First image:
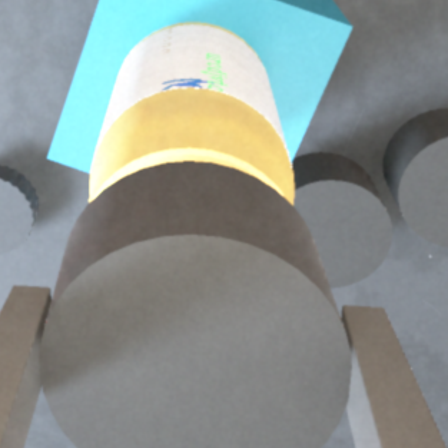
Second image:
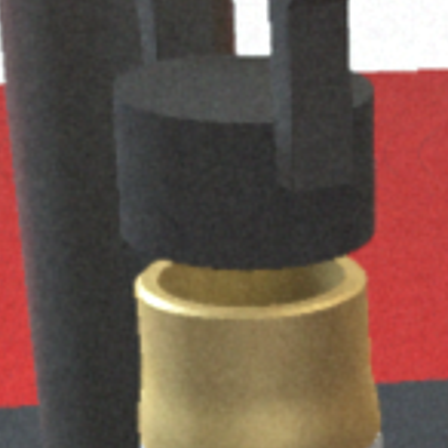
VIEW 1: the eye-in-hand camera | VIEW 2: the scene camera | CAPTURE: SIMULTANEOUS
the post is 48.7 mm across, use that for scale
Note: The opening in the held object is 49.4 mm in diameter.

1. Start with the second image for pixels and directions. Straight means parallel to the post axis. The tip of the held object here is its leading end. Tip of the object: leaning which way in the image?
Left
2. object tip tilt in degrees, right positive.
-2
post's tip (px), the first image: (189, 252)
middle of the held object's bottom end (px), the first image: (189, 277)
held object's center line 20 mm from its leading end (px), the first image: (191, 335)
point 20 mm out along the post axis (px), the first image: (188, 304)
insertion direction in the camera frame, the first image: [0.12, -0.32, 0.94]
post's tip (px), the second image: (251, 276)
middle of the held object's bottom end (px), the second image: (249, 229)
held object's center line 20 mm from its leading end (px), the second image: (246, 137)
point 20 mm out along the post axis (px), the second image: (246, 185)
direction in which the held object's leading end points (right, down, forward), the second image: [-0.05, 0.89, 0.46]
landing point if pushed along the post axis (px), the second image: (252, 276)
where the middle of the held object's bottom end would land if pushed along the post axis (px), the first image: (189, 251)
